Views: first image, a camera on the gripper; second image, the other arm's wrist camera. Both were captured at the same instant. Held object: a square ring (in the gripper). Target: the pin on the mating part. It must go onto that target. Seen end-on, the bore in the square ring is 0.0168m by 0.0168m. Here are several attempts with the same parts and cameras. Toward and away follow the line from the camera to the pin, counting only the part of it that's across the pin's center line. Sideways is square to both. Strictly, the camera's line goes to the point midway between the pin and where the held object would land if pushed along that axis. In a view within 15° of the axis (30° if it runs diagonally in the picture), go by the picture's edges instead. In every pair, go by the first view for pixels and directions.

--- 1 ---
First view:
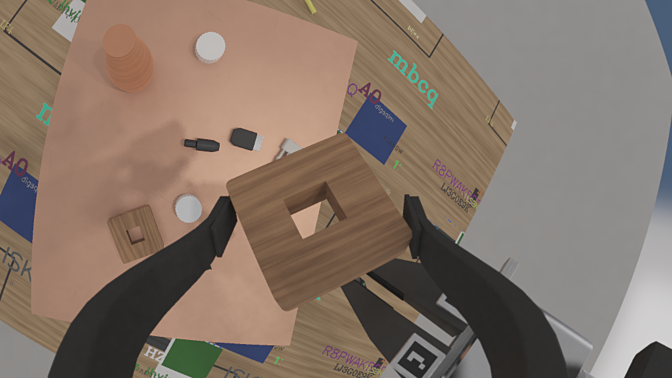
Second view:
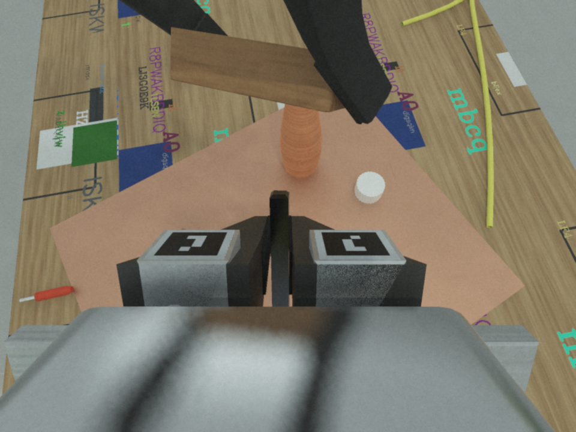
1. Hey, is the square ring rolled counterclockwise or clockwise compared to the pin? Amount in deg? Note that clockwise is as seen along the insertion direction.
clockwise, 19.7 degrees

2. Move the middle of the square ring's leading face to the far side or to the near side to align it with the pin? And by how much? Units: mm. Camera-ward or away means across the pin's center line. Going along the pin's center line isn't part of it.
near side, 7 mm

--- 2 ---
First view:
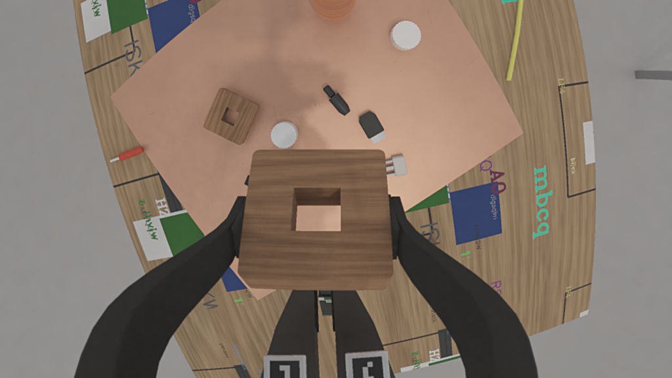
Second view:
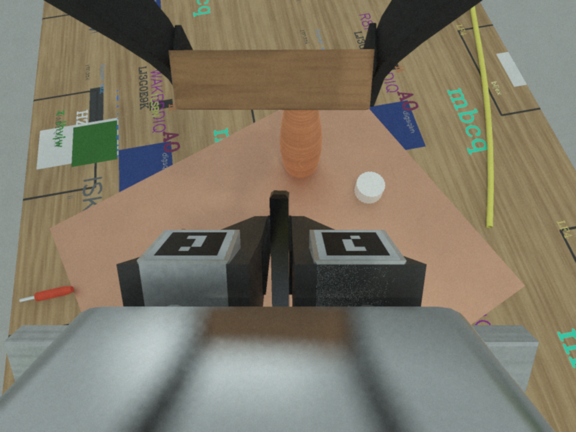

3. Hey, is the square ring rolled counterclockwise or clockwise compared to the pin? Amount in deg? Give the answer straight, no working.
0.0 degrees

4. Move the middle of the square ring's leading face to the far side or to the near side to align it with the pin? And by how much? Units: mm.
0 mm

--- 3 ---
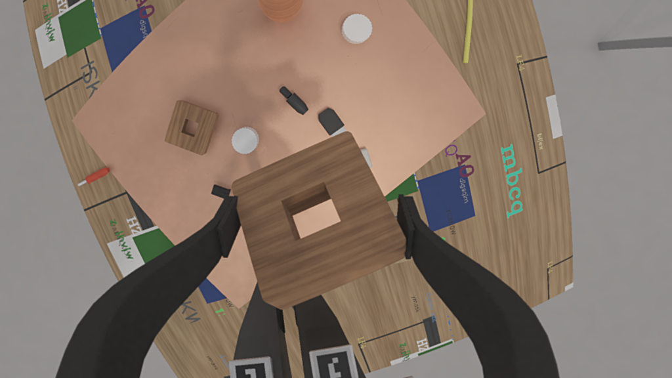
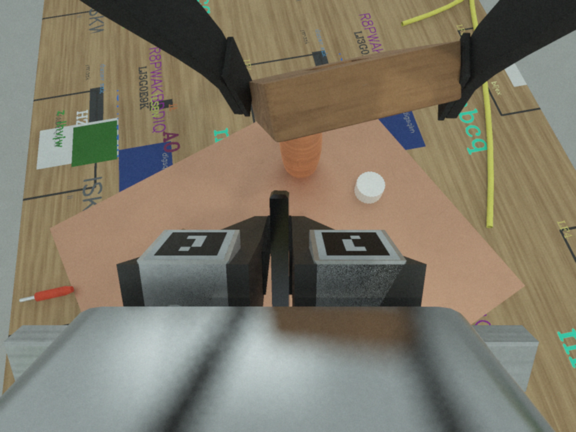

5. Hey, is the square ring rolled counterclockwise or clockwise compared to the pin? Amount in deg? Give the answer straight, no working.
counterclockwise, 14.1 degrees

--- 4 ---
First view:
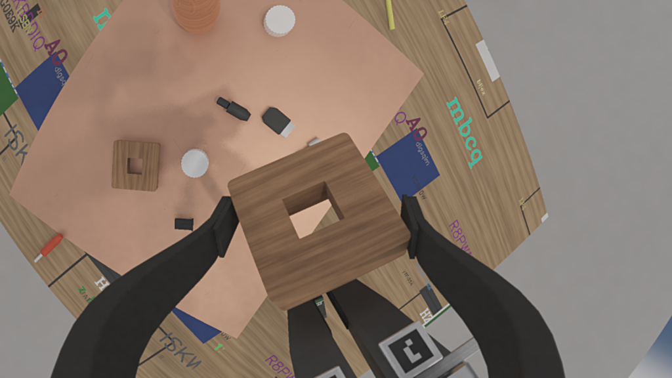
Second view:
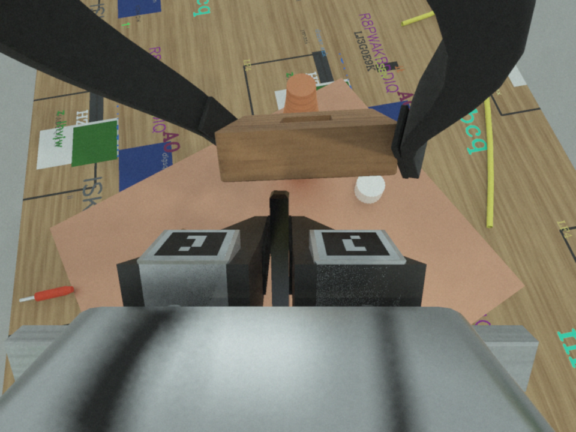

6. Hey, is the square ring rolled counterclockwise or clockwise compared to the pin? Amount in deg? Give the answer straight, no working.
clockwise, 0.5 degrees

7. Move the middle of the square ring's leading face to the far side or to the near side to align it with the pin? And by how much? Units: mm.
near side, 6 mm

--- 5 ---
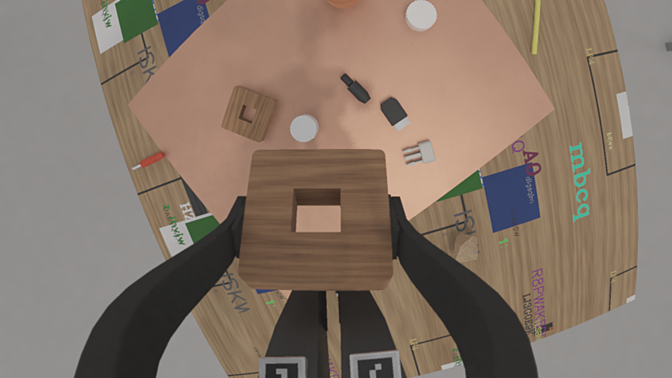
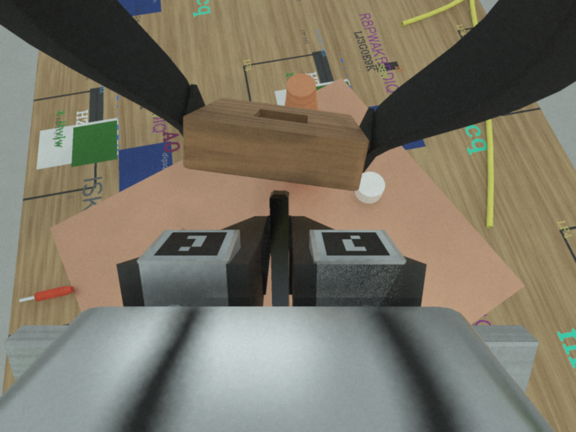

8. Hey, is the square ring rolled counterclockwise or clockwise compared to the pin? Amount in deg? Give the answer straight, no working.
0.0 degrees

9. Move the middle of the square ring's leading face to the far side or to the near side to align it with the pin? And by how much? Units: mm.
near side, 2 mm

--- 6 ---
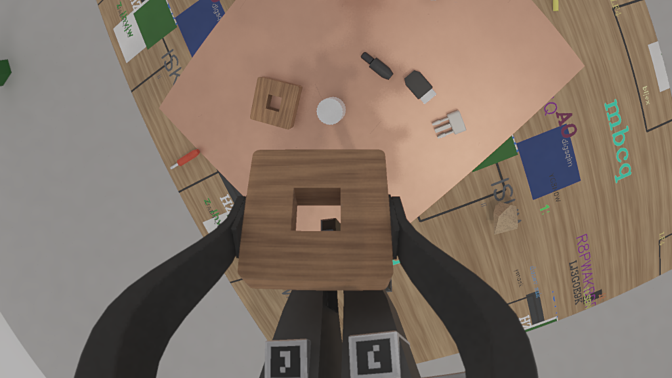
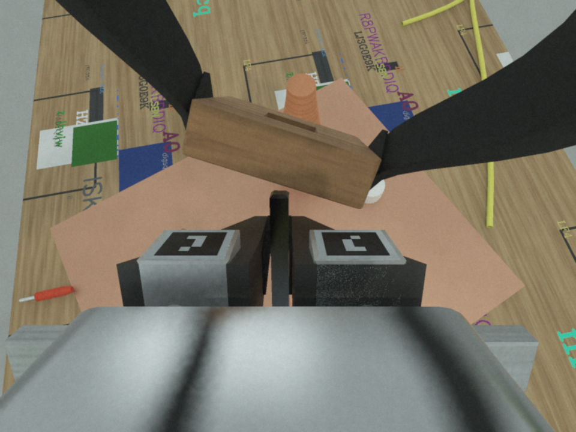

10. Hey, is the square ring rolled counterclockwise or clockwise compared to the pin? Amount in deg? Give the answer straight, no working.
0.0 degrees

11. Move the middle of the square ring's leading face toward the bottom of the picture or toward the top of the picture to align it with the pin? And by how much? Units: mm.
up, 4 mm
